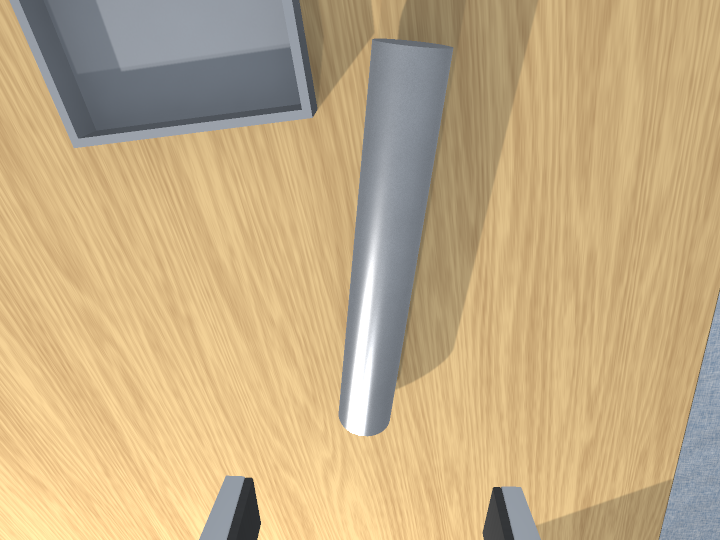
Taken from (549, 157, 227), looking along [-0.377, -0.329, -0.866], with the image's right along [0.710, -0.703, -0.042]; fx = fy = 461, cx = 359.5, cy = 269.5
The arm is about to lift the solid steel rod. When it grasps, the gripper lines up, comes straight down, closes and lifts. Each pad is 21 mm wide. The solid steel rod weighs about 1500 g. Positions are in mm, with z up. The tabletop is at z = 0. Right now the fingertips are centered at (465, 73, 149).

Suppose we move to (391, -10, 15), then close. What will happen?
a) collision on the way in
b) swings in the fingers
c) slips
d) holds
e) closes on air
b

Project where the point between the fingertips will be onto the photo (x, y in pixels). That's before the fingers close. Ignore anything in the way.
(381, 414)

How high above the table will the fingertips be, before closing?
15 mm
